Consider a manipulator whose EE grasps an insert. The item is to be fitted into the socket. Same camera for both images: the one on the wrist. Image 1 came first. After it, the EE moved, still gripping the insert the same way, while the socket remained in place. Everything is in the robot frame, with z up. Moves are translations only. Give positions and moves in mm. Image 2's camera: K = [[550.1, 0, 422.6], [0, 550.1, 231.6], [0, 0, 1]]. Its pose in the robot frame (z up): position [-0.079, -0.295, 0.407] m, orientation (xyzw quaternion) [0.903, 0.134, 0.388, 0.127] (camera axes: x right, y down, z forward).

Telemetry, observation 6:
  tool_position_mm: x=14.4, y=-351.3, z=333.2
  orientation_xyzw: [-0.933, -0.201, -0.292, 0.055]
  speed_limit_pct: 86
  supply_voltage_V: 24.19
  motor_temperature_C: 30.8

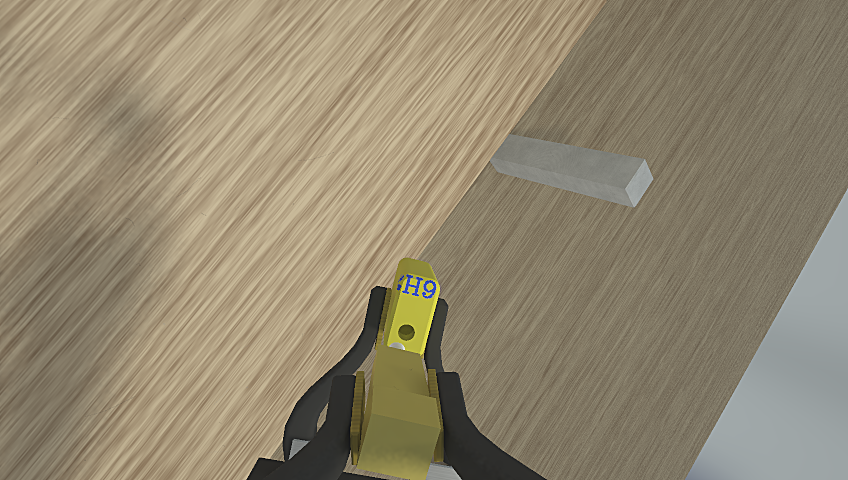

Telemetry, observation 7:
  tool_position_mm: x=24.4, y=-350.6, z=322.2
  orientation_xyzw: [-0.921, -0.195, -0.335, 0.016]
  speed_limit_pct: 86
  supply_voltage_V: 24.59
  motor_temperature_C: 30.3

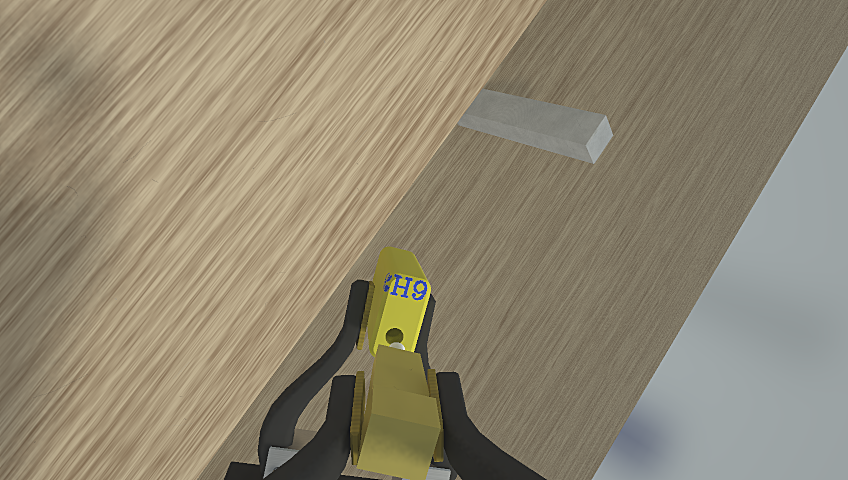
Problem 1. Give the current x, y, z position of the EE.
x=24.4, y=-350.6, z=322.2
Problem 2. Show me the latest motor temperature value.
30.3 C
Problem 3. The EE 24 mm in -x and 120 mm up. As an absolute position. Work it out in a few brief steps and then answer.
Now at x=24.4, y=-350.6, z=322.2
Move by x=-24.0, y=0.0, z=120.0
x: 24.4 - 24.0 = 0.4
y: -350.6 + 0.0 = -350.6
z: 322.2 + 120.0 = 442.2
Answer: x=0.4, y=-350.6, z=442.2
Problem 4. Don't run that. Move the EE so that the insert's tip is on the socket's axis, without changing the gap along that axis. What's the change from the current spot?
x=0.2, y=-0.1, z=0.2
